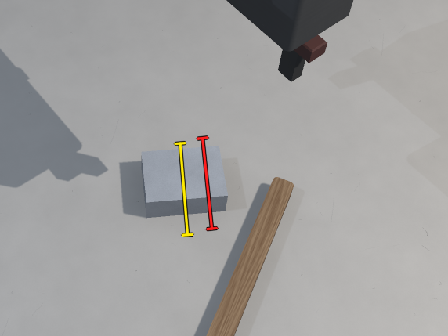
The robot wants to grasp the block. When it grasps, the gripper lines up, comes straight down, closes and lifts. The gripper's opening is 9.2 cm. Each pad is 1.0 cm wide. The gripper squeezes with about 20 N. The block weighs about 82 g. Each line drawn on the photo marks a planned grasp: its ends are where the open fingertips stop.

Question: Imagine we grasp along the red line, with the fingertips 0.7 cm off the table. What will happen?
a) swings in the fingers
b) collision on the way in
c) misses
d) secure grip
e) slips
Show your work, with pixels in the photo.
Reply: Open fingertips: [202, 138] and [211, 228]
Way in: clear.
The fingers overlap it by 1.9 cm from their tips.
Width at the pads: 5.0 cm
Once gripped, the pads press on it head-on.
Weight: about 82 g
Center of mass: [183, 181], 2.2 cm horizontally from the middle of where it's gripped
The pads can hold that.
Answer: d
